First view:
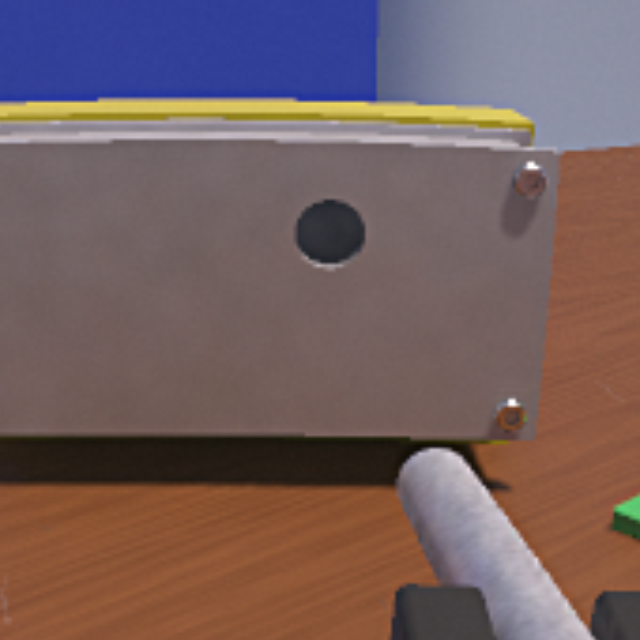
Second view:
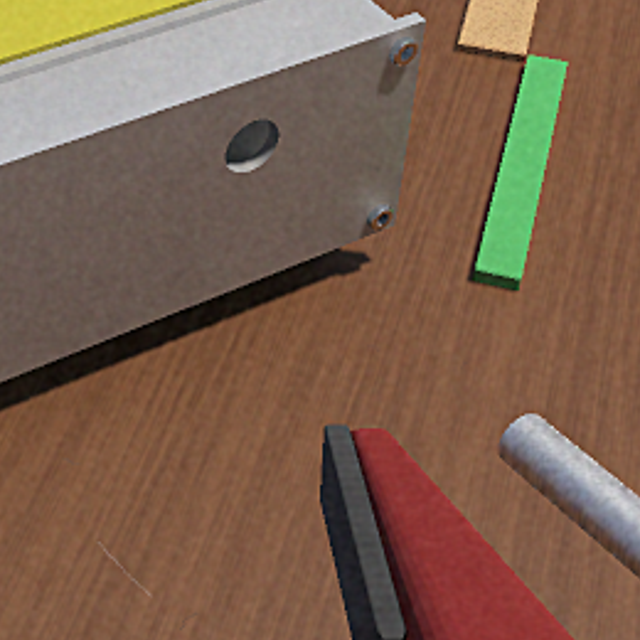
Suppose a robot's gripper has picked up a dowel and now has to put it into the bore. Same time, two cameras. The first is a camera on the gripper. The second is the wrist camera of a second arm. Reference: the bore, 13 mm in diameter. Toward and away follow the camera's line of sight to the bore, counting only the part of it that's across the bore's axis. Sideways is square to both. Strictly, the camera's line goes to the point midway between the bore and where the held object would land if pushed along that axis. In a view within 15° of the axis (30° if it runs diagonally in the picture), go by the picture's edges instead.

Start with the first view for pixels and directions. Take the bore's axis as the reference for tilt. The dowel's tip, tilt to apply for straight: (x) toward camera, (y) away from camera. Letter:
x

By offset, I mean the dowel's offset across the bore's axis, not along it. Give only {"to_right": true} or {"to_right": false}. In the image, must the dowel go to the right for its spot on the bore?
{"to_right": false}

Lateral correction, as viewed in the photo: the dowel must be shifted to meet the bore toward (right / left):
Left

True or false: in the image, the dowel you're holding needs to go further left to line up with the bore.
True

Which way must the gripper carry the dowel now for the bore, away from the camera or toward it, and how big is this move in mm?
Toward the camera, 19.1 mm.

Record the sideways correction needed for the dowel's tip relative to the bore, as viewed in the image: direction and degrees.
Right, 3°

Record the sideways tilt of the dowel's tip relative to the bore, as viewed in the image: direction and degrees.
Left, 3°
